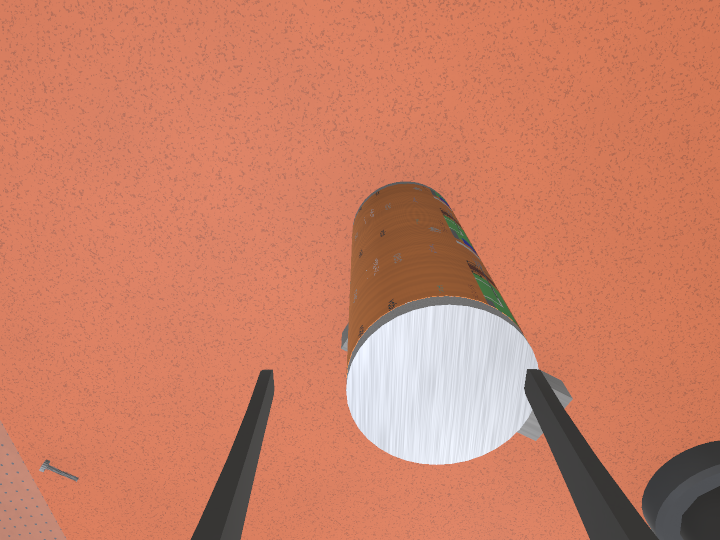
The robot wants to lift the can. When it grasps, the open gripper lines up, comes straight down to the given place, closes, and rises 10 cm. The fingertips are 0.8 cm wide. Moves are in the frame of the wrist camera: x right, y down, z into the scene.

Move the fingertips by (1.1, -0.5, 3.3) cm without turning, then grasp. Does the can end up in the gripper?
Yes
